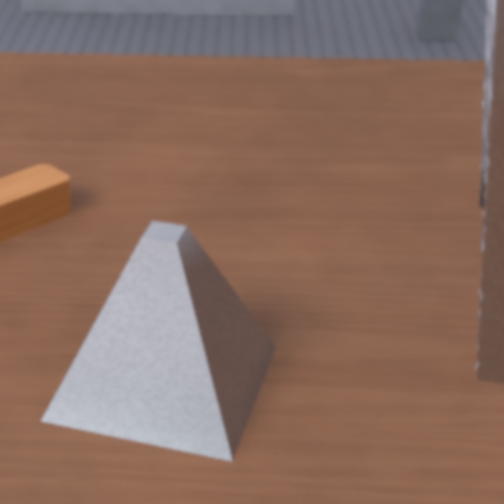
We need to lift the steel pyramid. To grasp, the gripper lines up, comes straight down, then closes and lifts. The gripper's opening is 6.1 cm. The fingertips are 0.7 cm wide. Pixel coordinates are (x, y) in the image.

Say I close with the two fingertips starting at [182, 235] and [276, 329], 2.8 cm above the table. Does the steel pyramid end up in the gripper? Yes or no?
No
